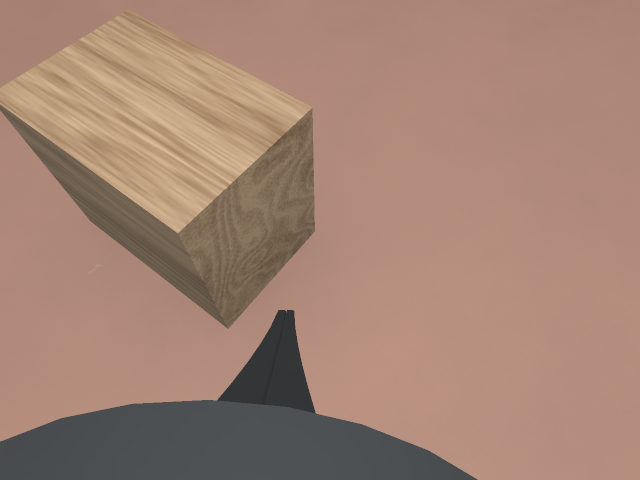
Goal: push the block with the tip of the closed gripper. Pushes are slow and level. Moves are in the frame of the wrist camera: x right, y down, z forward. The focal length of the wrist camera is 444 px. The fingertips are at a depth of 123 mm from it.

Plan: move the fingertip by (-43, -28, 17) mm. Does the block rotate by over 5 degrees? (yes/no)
yes
